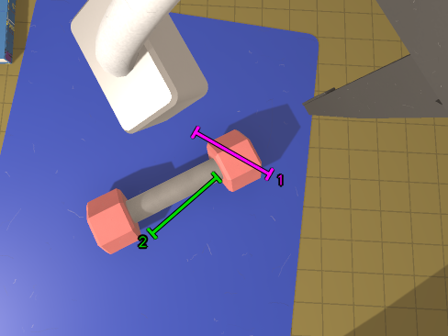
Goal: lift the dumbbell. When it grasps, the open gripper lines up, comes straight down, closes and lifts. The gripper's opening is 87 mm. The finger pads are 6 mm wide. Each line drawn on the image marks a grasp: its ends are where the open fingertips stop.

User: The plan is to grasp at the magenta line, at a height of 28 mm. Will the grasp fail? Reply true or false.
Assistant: true
